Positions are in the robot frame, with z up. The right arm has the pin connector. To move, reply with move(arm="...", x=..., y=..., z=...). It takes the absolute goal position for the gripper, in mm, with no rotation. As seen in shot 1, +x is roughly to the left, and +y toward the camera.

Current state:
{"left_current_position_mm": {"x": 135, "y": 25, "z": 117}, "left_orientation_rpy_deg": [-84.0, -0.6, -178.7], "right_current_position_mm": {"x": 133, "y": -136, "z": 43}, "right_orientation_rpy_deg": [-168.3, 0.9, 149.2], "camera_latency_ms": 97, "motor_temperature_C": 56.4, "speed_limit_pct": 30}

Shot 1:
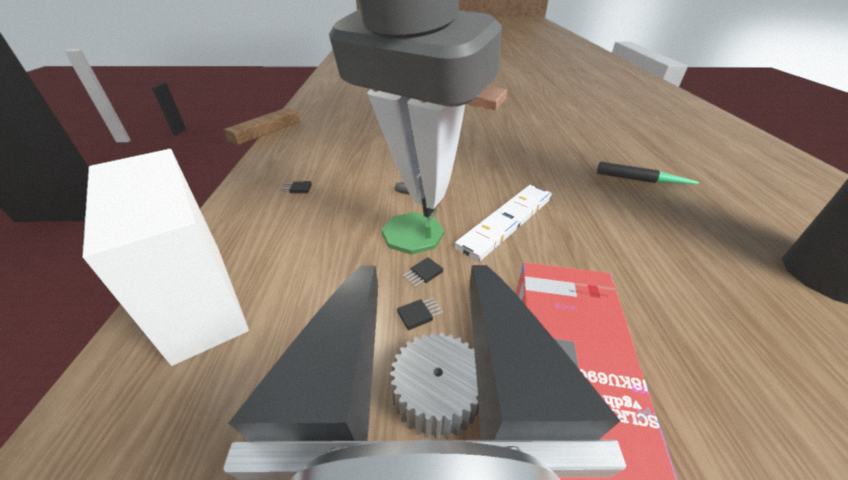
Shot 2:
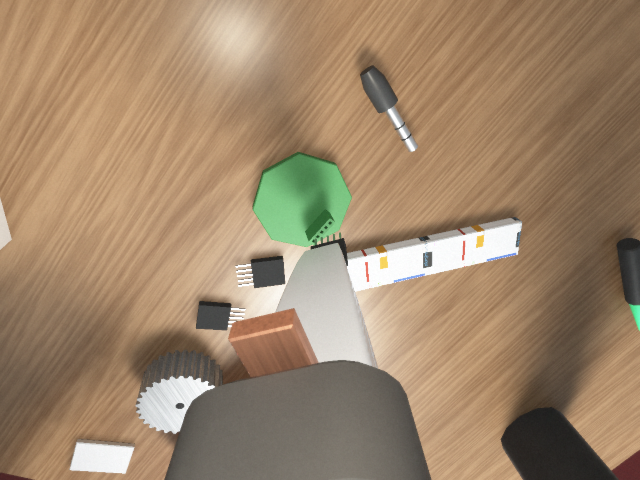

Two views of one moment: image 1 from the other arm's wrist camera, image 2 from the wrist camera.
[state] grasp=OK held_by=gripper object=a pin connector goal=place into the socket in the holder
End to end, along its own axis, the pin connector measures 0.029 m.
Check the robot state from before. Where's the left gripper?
{"x": 135, "y": 25, "z": 117}
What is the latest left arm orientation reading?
[-84.0, -0.6, -178.7]
